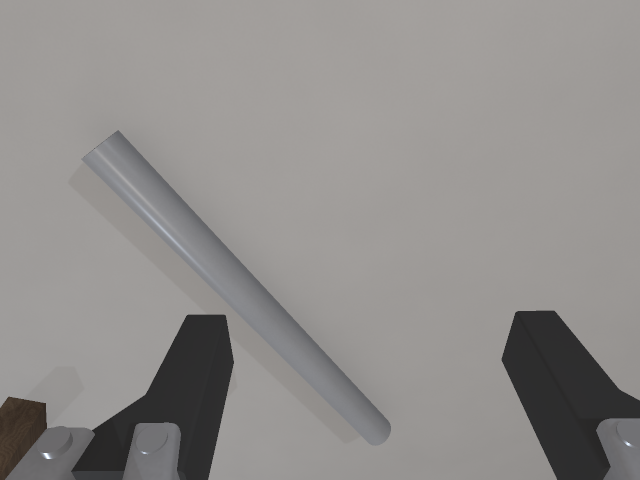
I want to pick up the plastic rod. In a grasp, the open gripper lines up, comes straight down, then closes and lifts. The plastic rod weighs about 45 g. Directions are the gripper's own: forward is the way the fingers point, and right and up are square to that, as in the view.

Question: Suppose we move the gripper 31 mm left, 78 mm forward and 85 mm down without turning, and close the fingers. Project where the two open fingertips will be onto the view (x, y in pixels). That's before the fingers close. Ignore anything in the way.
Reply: (216, 350) and (346, 349)

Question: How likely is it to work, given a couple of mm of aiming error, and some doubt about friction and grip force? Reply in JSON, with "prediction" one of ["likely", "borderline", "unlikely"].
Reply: {"prediction": "unlikely"}

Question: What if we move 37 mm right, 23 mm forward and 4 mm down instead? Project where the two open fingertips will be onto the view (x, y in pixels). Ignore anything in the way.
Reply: (378, 288) and (607, 285)

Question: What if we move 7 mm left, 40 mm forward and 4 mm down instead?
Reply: (230, 255) and (434, 252)
